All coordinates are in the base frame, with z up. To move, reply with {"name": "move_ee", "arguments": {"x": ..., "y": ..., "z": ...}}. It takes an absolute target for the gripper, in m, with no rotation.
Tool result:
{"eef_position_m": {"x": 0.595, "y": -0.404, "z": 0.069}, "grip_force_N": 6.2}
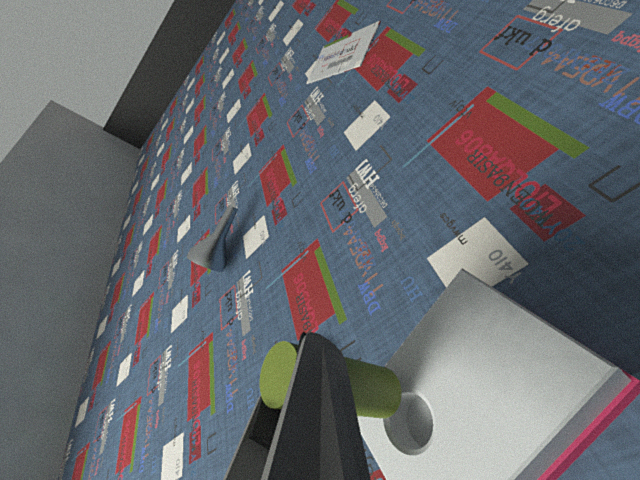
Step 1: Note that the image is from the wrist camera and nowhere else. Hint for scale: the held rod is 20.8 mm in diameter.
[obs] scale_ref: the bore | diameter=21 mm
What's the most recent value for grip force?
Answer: 6.2 N
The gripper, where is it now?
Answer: {"x": 0.595, "y": -0.404, "z": 0.069}
